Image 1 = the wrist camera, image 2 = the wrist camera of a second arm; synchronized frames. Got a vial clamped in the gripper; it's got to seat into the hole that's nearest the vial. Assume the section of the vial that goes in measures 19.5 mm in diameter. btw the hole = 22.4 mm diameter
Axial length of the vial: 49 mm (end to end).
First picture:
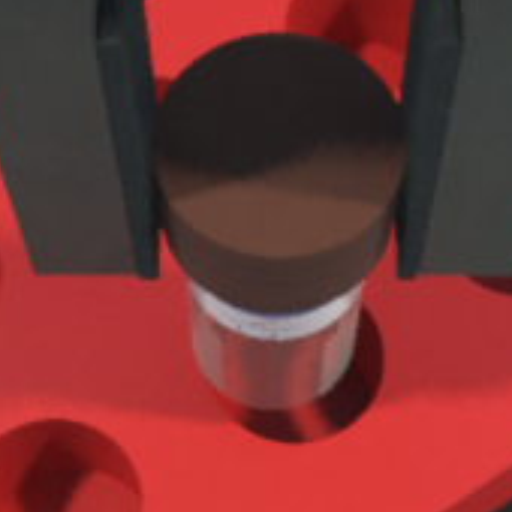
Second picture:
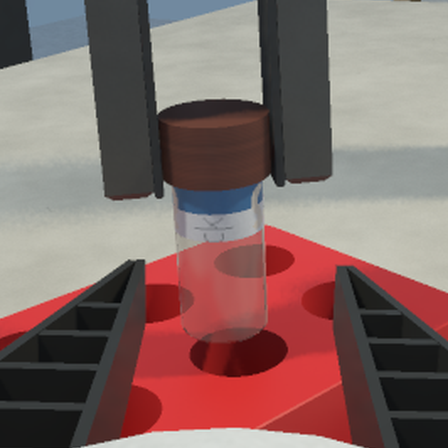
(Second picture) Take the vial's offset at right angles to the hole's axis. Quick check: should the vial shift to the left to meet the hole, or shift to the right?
It should shift to the right.

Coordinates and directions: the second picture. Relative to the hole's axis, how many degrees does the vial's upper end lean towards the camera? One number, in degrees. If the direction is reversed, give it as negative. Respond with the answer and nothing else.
0
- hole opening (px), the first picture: (294, 356)
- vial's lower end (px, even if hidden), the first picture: (273, 335)
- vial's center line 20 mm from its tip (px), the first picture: (275, 268)
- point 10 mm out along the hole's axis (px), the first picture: (295, 327)
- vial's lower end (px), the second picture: (224, 324)
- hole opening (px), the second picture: (238, 350)
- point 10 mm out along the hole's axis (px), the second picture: (236, 311)
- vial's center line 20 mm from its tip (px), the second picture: (220, 242)
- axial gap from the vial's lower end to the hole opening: 6.9 mm
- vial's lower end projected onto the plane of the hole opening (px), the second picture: (226, 351)
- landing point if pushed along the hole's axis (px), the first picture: (273, 355)

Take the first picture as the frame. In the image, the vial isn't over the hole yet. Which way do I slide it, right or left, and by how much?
Right, 2.7 mm

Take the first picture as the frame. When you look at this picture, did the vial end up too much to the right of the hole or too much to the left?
left

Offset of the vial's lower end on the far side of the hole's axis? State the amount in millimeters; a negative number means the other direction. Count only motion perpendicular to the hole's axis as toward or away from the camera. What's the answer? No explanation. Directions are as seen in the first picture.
0.2
